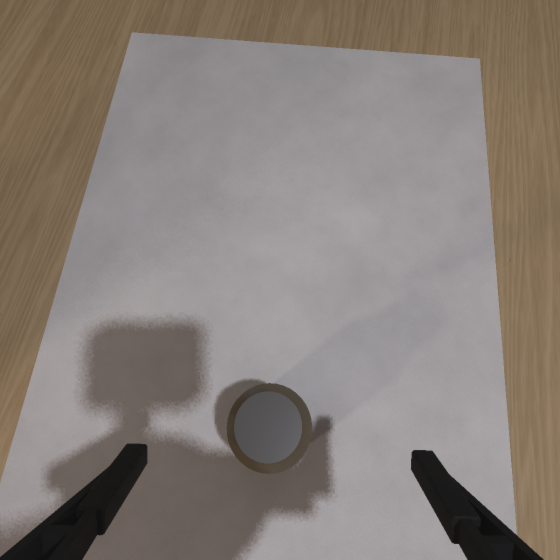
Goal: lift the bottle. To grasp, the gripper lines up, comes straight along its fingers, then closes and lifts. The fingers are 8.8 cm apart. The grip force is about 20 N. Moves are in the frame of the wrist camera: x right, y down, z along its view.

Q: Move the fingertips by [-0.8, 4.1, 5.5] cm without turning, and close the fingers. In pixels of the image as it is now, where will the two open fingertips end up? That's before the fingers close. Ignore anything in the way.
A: [166, 493] and [355, 498]

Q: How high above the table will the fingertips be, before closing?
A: 4.5 cm

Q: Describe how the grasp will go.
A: The fingers miss it, and close on air.

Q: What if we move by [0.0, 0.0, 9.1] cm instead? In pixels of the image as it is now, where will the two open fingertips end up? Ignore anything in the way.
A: [199, 386] and [359, 389]

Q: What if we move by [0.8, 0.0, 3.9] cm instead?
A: [195, 416] and [401, 420]
